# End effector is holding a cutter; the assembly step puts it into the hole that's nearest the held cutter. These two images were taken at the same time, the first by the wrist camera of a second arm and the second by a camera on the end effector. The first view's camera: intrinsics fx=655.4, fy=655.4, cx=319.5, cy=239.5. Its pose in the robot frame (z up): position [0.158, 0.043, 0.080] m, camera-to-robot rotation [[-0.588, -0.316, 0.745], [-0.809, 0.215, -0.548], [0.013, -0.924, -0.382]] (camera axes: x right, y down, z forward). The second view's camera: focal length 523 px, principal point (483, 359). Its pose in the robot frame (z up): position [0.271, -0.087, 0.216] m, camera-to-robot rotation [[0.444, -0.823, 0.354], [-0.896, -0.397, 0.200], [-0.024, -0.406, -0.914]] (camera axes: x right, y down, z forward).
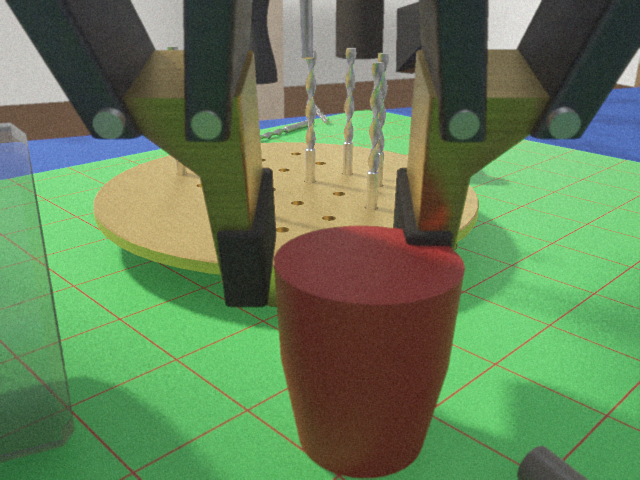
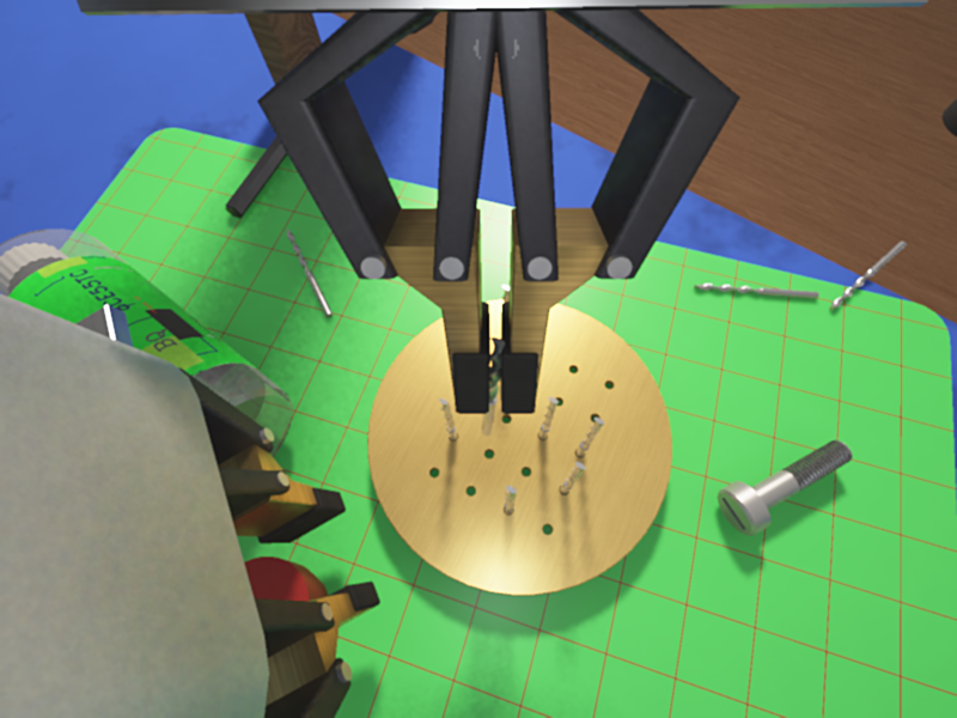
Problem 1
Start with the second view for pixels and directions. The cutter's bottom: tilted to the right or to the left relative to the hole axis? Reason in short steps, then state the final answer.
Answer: Bottom at (486, 431)
50 mm back along its center line: (496, 354)
If it were straight, that would be at (482, 369)
The difference has a component of 13.8 px to the right
At about 4.39 px/mm, that's 13.8 / 4.39 = 3.1 mm
Its top leans asin(3.1 / 50) = 4° that way, so its bottom points to the left
So: Left
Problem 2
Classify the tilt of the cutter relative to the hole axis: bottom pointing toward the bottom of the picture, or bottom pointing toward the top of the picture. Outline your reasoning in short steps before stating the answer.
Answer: Bottom at (486, 431)
50 mm back along its center line: (496, 354)
If it were straight, that would be at (482, 369)
The difference has a component of 15.2 px toward the top of the picture
At about 4.02 px/mm, that's 15.2 / 4.02 = 3.8 mm
Its top leans asin(3.8 / 50) = 4° that way, so its bottom points toward the bottom of the picture
So: Down
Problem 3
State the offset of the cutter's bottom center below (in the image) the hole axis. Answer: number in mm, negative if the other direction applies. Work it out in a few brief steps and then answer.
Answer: Bottom at (486, 431), hole at (489, 454)
Gap along the axis ≈ 42.7 mm
Pushed straight in, it lands at (488, 462)
Its miss has a component of 8.3 px toward the bottom of the picture
Scale that way ≈ 2.54 px/mm
Offset = 8.3 / 2.54 = 3.3 mm
So: +3.3
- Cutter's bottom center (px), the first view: (307, 58)
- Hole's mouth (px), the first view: (297, 203)
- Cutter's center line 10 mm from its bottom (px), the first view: (306, 20)
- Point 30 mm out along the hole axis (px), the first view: (297, 103)
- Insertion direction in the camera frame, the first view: [-0.01, 0.92, 0.38]
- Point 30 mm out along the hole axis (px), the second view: (488, 432)
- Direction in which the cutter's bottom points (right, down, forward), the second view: [-0.04, 0.47, 0.88]
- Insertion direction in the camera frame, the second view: [0.02, 0.41, 0.91]
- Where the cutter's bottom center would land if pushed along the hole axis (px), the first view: (306, 204)
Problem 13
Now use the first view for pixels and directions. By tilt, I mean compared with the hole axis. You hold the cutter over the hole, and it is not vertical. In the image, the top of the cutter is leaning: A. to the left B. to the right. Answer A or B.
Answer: A
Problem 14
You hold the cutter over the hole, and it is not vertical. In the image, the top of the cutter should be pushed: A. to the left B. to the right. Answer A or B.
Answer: B
